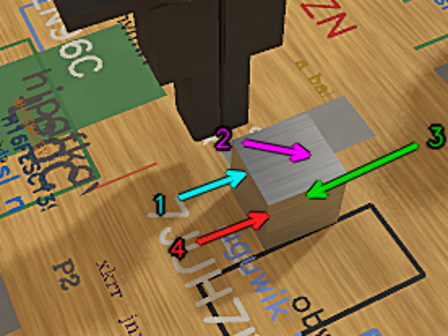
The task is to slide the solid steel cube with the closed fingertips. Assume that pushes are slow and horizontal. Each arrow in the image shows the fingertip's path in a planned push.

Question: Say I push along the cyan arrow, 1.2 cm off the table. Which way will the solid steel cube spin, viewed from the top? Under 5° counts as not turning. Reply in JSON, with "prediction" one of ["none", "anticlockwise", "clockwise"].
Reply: {"prediction": "clockwise"}
